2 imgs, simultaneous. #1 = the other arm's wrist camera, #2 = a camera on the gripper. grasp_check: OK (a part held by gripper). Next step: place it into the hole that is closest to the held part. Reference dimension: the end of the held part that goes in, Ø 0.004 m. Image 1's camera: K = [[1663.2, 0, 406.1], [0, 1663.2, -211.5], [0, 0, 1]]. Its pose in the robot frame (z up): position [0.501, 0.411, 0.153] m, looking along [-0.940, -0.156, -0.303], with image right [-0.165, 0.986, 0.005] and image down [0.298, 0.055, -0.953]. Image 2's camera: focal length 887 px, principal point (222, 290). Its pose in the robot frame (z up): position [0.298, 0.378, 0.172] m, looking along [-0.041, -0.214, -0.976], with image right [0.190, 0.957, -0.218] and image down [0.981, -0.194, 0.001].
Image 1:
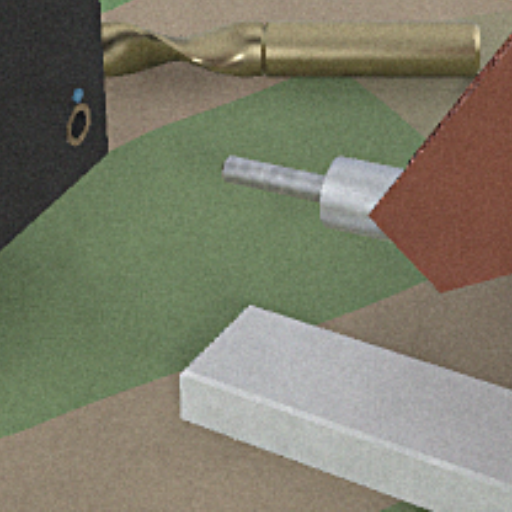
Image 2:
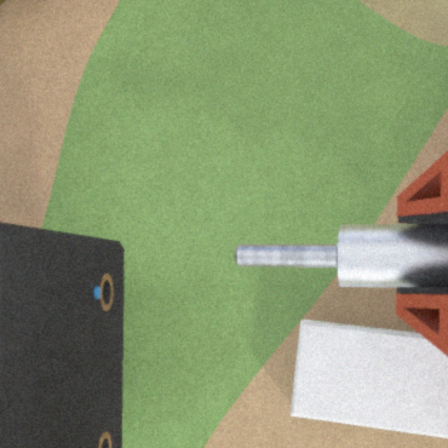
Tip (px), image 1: (225, 168)
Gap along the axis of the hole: 21.3 mm
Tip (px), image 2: (236, 255)

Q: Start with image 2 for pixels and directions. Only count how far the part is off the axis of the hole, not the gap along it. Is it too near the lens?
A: No

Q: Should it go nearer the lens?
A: Yes
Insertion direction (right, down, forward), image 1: [-0.93, -0.12, 0.35]
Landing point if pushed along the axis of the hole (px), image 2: (119, 254)

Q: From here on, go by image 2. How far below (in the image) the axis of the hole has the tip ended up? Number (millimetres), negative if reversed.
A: -6.6

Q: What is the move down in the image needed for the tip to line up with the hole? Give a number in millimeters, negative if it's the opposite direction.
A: 6.6
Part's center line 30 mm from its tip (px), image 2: (413, 255)
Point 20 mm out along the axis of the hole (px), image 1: (195, 149)
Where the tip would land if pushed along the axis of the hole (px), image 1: (103, 141)

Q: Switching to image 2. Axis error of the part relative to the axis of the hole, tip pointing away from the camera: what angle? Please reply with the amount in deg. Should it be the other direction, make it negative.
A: 0
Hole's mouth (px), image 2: (106, 292)
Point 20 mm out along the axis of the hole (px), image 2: (220, 293)
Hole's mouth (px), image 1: (78, 124)
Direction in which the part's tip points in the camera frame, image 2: [-0.98, -0.01, 0.22]
